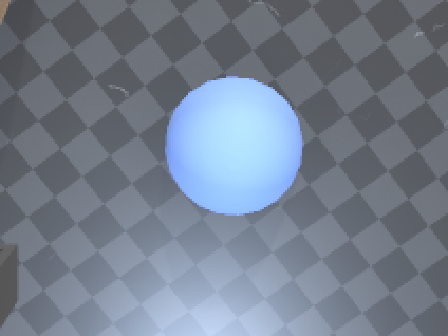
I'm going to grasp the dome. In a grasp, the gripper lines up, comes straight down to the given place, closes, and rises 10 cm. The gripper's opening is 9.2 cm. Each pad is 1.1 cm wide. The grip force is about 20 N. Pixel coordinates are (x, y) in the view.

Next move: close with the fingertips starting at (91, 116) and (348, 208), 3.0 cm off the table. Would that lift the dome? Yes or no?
No
